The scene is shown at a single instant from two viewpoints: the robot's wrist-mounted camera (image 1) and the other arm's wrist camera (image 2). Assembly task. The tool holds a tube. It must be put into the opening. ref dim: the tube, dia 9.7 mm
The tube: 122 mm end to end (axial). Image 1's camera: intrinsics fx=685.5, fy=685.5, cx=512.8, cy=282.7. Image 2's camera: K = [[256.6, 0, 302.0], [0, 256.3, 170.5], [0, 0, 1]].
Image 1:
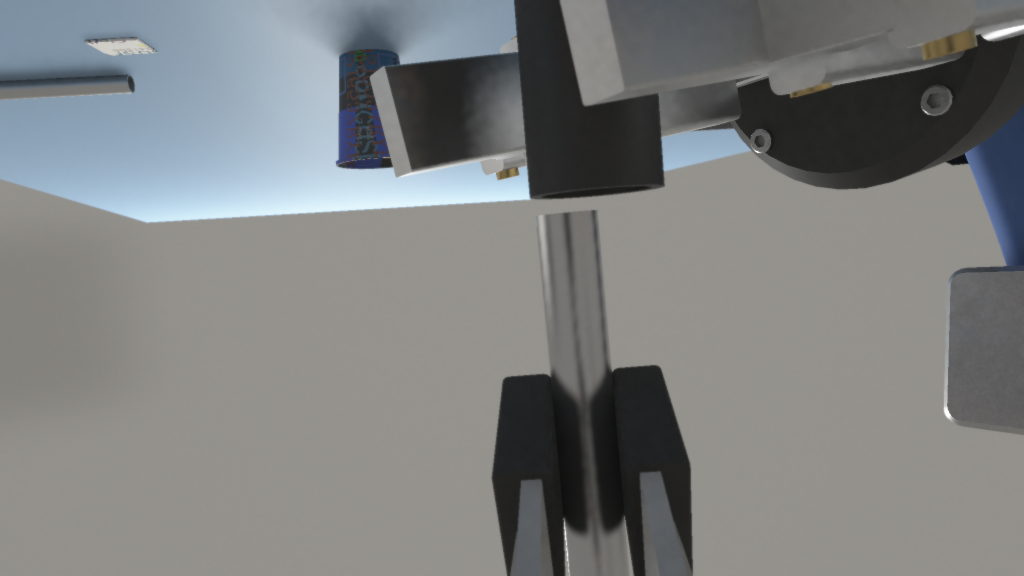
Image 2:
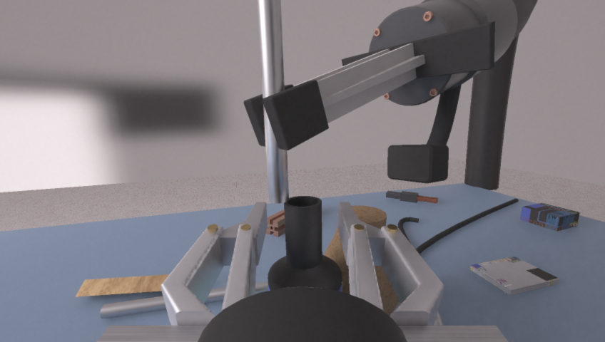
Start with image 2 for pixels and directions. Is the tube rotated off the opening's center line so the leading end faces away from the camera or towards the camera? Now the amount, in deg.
away, 1°
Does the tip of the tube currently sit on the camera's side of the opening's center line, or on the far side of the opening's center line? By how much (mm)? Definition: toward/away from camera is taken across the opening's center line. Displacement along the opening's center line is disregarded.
camera's side, 3 mm
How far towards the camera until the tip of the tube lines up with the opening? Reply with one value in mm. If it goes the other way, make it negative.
-3
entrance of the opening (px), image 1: (596, 192)
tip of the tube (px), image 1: (566, 213)
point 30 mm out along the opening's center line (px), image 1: (612, 406)
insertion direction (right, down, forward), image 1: [-0.08, -1.00, -0.06]
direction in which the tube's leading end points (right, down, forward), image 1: [-0.10, -0.99, -0.07]
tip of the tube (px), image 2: (279, 199)
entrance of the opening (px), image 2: (302, 201)
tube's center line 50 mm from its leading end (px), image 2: (273, 90)
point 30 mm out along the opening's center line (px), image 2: (301, 140)
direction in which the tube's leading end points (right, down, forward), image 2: [0.03, 0.98, 0.22]
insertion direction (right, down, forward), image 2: [0.03, 0.98, 0.20]
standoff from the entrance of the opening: 2 mm
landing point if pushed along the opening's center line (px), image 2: (279, 204)
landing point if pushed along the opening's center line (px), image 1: (565, 199)
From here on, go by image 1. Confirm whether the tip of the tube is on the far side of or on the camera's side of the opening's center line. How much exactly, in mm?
far side, 11 mm
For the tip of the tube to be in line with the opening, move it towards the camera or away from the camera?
towards
